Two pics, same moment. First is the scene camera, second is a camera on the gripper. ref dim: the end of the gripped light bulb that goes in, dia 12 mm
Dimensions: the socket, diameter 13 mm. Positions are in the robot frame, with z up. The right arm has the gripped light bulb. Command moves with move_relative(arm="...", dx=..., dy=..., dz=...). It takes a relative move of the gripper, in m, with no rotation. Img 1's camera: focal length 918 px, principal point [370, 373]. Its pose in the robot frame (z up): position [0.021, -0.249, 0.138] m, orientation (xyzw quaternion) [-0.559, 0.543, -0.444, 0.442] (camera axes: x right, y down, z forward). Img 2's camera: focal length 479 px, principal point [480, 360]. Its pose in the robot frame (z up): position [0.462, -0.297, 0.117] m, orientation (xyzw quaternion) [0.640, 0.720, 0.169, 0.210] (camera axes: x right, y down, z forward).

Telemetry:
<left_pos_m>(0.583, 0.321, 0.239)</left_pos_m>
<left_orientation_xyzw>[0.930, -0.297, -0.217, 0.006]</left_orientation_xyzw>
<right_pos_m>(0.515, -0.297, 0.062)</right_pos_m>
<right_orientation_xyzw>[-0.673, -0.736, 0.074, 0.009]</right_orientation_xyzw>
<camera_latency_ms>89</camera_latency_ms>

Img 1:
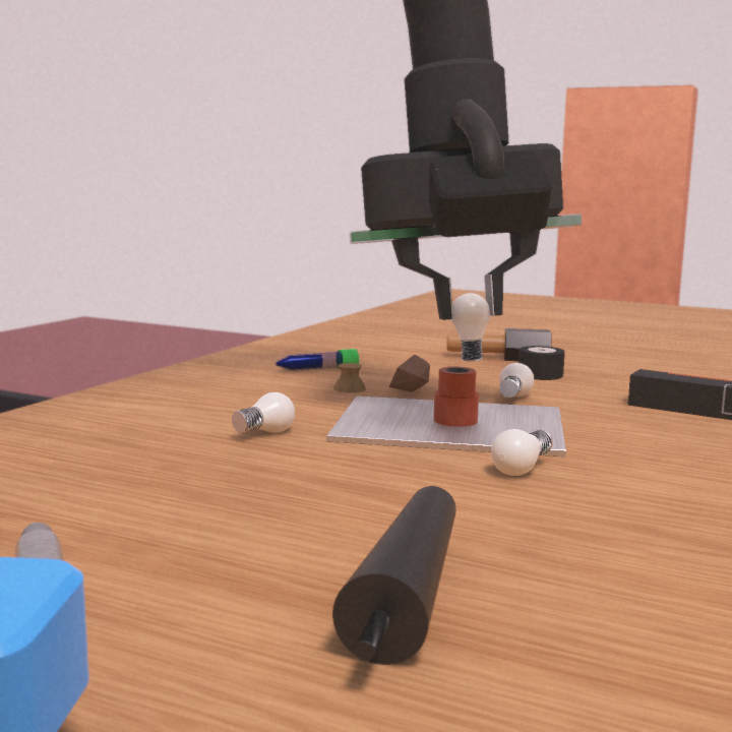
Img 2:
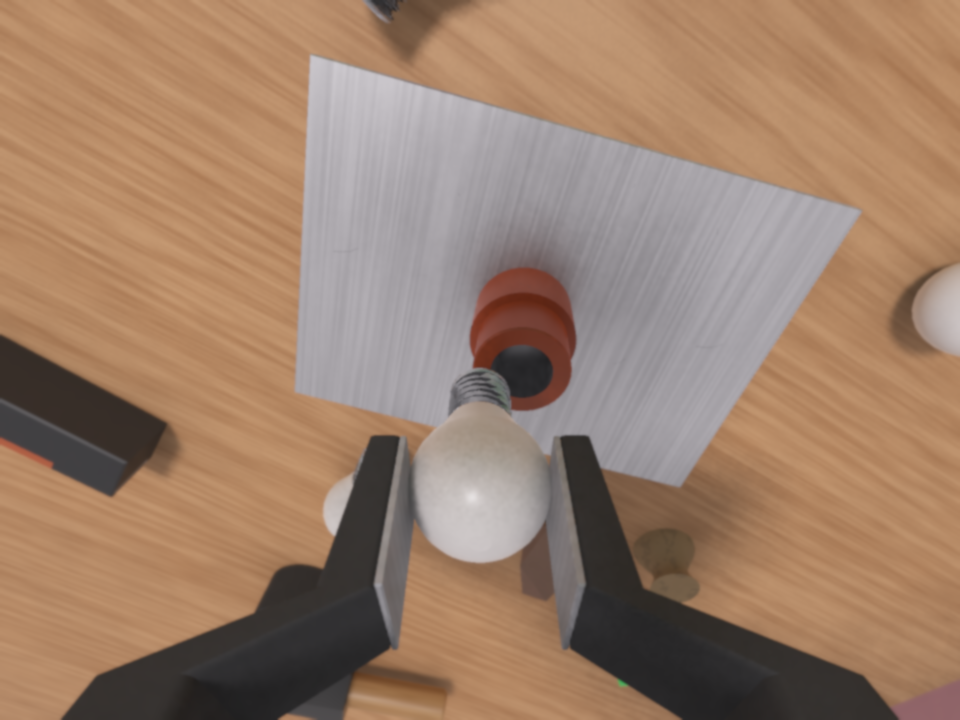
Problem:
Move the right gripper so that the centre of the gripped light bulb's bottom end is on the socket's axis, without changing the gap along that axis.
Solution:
move_relative(arm="right", dx=-0.002, dy=0.008, dz=0.000)
